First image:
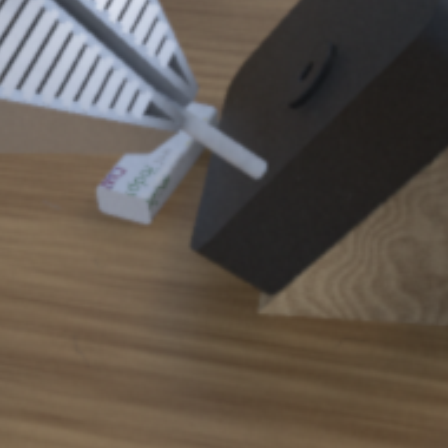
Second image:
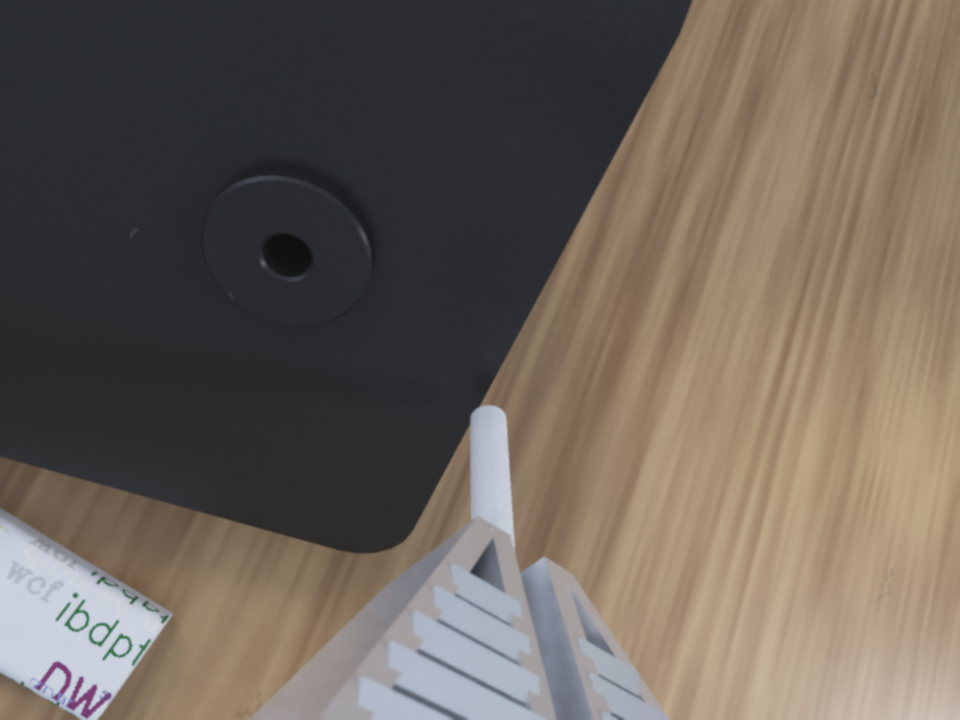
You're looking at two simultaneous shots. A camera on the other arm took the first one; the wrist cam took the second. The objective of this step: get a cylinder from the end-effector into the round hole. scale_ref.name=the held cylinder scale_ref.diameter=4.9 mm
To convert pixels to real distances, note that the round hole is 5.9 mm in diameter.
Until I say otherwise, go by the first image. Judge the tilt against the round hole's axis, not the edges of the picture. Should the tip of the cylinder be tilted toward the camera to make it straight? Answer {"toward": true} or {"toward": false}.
{"toward": true}
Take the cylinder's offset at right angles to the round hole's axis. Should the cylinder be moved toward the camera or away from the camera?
away from the camera
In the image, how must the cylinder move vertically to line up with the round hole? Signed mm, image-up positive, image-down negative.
+27.8 mm
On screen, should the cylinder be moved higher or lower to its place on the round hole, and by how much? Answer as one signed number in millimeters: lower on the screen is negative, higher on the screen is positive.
+27.8 mm
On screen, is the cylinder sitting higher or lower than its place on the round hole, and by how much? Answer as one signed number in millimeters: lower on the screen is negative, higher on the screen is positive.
-27.8 mm
